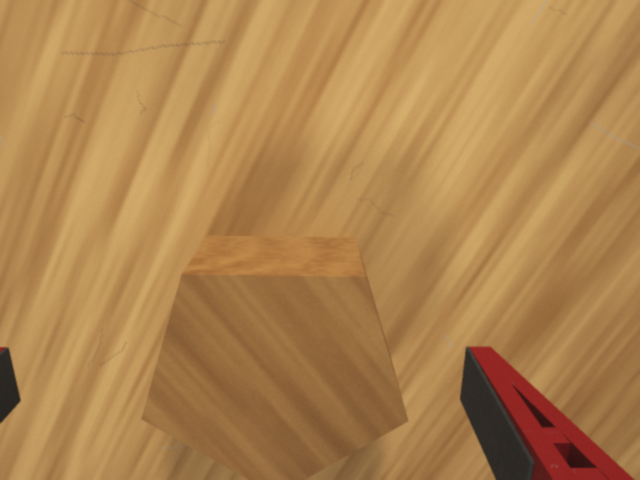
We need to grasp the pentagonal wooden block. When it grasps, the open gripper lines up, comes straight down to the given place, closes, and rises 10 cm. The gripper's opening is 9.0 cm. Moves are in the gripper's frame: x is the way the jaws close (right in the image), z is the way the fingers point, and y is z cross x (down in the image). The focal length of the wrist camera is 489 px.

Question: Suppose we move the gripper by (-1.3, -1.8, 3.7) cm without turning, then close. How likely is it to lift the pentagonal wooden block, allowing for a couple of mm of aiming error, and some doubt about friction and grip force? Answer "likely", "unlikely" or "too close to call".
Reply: unlikely

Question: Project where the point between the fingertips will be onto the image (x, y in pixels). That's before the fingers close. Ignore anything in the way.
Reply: (206, 231)

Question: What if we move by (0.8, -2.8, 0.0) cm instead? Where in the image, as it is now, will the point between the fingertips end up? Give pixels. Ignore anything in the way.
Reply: (276, 243)

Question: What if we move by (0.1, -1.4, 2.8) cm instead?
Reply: (257, 260)
